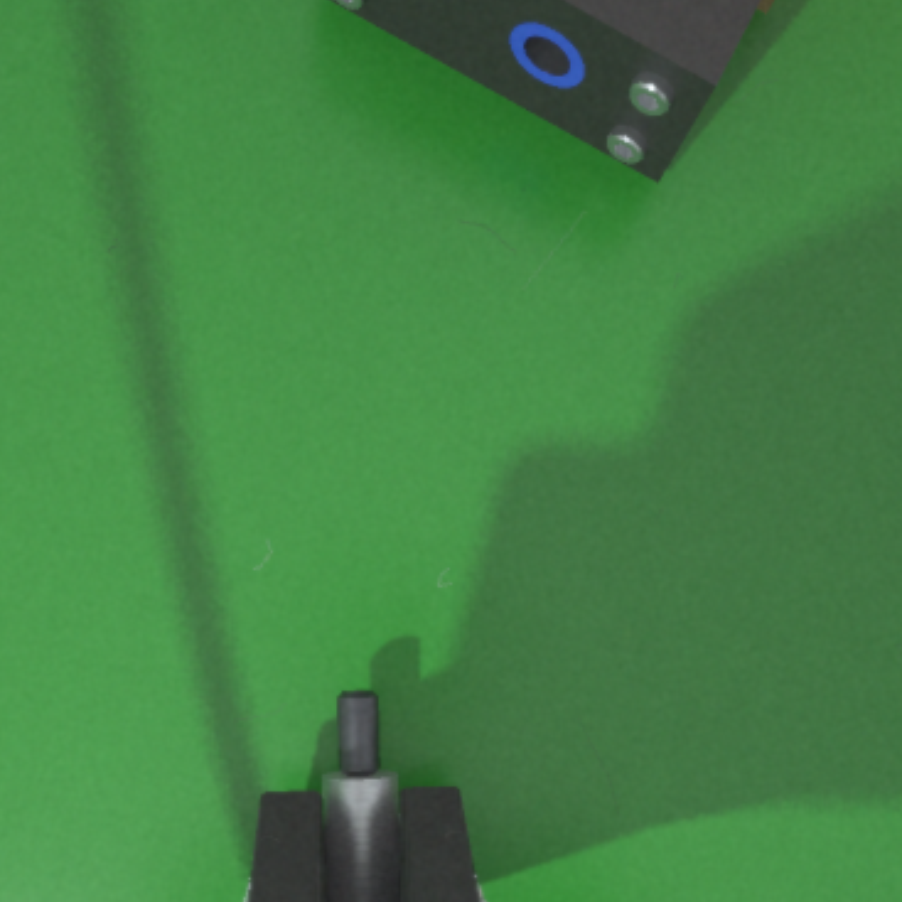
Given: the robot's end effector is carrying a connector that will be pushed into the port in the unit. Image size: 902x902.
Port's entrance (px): (547, 56)
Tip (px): (357, 690)
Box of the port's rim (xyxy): [523, 35, 570, 75]
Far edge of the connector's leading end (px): (357, 689)
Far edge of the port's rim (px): (541, 70)
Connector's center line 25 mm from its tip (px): (362, 879)
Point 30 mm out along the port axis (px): (419, 316)

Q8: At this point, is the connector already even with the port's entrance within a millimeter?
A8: No
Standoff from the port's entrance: 71.7 mm
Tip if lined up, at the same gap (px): (259, 644)
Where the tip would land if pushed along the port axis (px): (633, 148)

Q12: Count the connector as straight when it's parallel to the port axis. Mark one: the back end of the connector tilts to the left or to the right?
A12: right

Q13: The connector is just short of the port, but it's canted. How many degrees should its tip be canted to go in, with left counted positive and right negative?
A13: -29°

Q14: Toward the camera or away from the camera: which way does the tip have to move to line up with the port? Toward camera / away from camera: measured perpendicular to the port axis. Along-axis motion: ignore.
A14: Toward

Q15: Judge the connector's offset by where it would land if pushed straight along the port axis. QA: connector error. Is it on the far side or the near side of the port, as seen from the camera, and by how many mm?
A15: Far side, 6.8 mm
